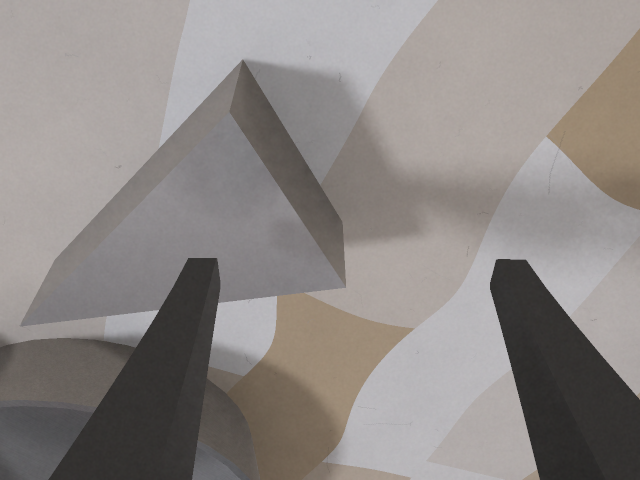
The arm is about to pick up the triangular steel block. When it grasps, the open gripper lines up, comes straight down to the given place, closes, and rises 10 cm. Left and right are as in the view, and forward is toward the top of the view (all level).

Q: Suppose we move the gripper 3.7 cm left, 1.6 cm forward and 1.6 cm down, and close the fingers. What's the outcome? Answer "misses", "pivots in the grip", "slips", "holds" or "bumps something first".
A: misses

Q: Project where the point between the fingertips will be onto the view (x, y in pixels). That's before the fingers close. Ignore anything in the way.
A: [206, 180]

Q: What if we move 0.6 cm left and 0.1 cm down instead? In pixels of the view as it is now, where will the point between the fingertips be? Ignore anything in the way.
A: [330, 268]

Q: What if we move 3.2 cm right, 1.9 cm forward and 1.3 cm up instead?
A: [516, 243]
